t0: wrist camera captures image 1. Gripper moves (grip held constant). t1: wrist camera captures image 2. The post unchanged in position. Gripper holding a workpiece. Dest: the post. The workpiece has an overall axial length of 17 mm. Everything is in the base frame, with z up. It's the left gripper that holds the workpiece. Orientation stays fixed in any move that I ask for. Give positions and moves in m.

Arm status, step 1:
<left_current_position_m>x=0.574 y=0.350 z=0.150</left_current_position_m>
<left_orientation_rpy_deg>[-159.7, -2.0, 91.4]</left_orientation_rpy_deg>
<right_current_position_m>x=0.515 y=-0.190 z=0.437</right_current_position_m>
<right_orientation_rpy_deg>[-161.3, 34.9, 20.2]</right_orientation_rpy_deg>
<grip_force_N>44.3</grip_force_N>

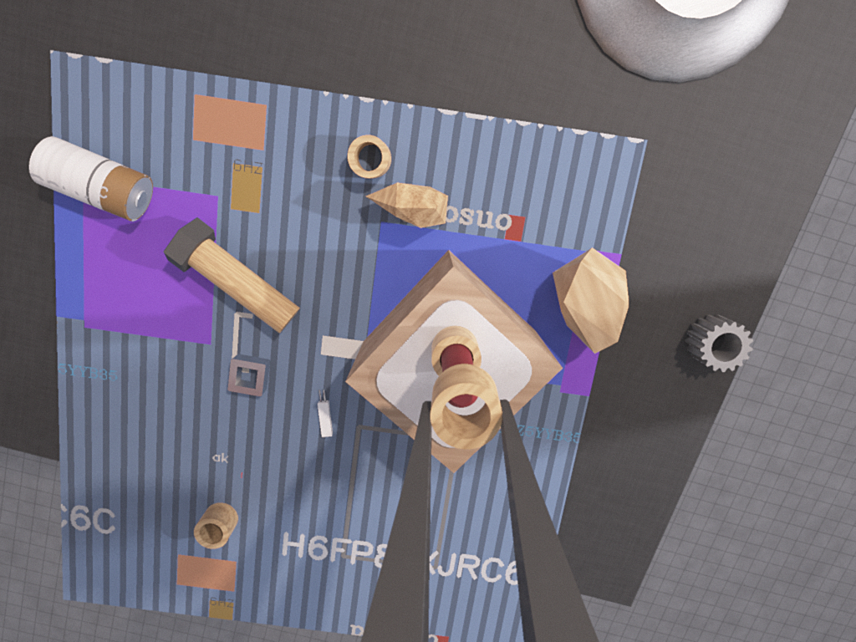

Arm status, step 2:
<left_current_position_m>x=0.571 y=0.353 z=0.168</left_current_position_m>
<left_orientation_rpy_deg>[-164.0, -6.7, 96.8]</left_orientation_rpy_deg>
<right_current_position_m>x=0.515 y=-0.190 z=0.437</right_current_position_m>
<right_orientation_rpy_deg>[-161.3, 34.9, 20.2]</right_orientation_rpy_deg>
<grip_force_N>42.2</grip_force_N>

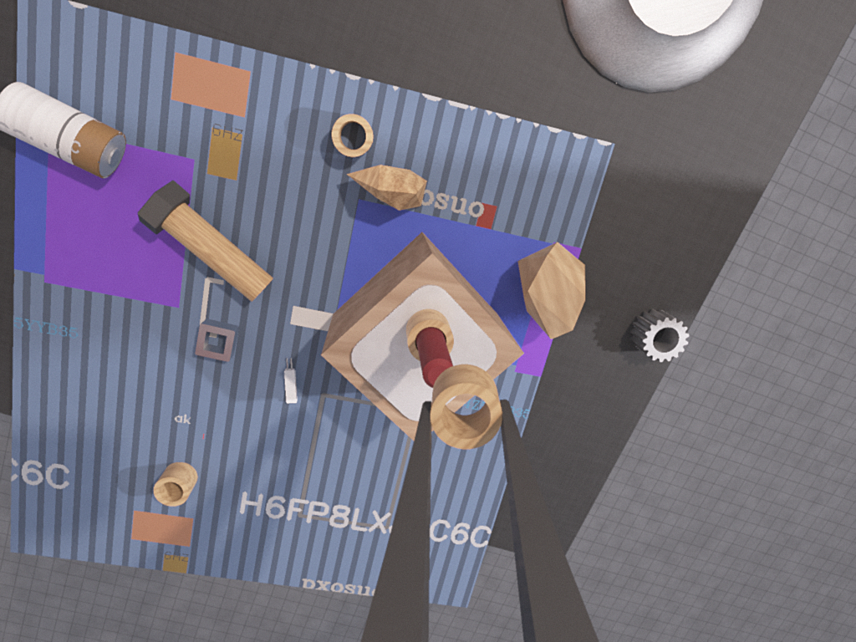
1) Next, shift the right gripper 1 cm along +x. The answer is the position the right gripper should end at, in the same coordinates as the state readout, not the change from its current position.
x=0.525 y=-0.190 z=0.437
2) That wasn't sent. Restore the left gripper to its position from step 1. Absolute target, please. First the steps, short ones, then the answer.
Now at x=0.571 y=0.353 z=0.168
Move by x=0.003 y=-0.003 z=-0.018
x: 0.571 + 0.003 = 0.574
y: 0.353 - 0.003 = 0.350
z: 0.168 - 0.018 = 0.150
=> x=0.574 y=0.350 z=0.150
